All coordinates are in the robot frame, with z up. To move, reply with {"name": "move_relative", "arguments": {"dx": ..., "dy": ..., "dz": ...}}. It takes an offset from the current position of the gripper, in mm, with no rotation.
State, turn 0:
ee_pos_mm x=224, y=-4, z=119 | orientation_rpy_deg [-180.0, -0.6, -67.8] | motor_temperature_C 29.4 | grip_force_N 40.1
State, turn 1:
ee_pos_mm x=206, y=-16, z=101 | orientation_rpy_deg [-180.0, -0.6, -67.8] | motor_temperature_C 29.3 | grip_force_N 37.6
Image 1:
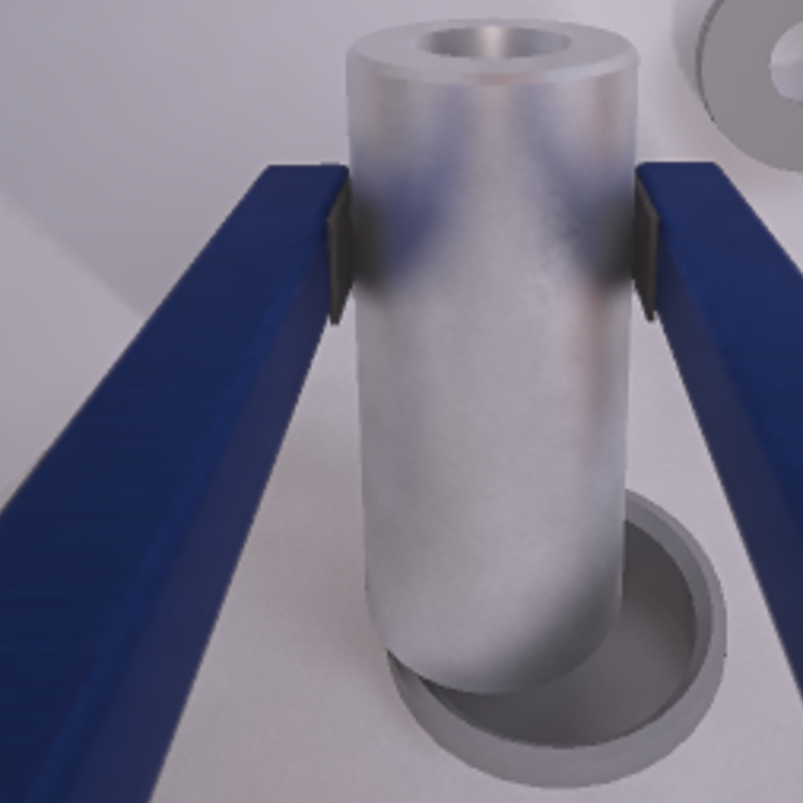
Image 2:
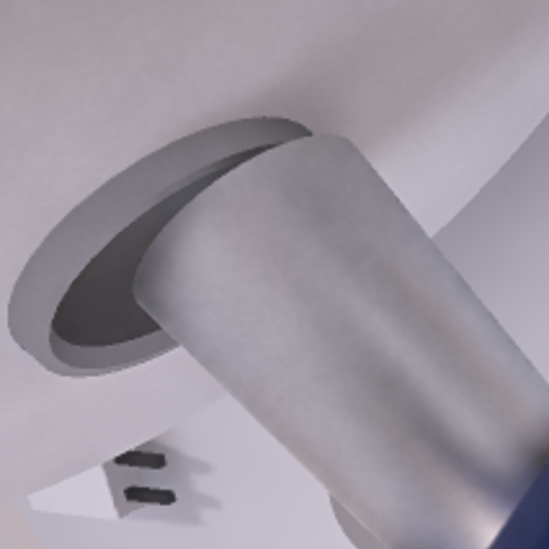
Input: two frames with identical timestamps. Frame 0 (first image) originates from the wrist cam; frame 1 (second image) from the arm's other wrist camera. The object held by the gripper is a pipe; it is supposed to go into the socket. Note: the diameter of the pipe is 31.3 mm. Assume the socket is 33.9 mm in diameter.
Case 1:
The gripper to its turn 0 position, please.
{"name": "move_relative", "arguments": {"dx": 18, "dy": 12, "dz": 18}}
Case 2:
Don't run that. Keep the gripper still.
{"name": "move_relative", "arguments": {"dx": 0, "dy": 0, "dz": 0}}
